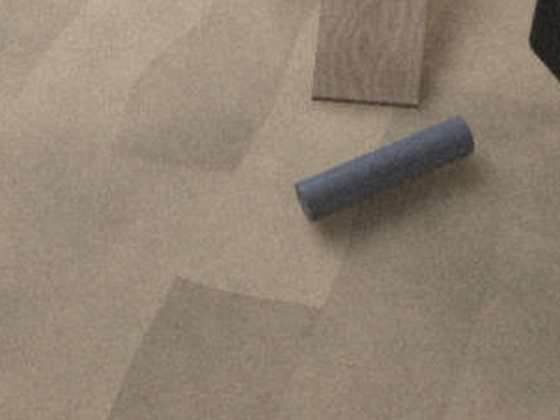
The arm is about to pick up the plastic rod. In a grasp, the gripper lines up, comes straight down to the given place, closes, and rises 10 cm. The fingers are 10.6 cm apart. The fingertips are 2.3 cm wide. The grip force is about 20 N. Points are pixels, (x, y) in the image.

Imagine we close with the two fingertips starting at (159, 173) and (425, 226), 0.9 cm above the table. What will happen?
A finger catches its edge, and pushes it aside.
